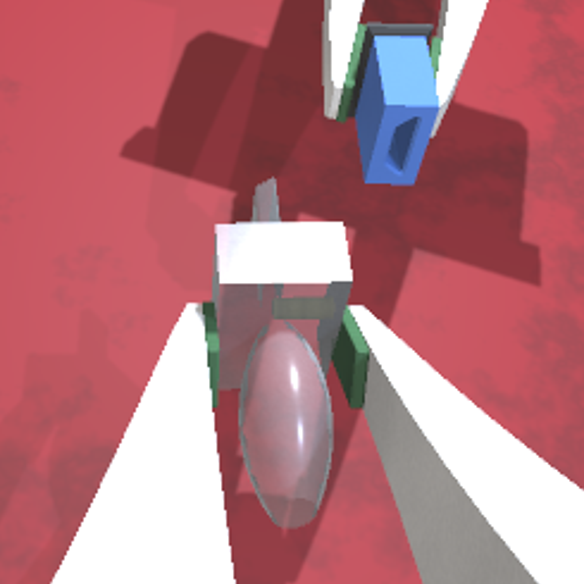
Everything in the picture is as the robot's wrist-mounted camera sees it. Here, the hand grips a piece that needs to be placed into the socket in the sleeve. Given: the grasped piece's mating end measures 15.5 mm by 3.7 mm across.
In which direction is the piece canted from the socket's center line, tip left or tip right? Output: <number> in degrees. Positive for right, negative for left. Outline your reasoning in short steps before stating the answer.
Tip at [262, 203]
50 mm back along its center line: [285, 427]
If it were straight, that would be at [275, 427]
The difference has a component of 9.7 px right
At about 5.91 px/mm, that's 9.7 / 5.91 = 1.6 mm
Its rear end leans asin(1.6 / 50) = 2° that way, so its tip points left
Answer: -2
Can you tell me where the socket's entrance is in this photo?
[400, 146]
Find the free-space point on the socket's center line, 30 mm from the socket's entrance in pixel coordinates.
[420, 261]
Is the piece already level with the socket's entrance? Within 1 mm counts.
No
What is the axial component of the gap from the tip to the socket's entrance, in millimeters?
14.5 mm
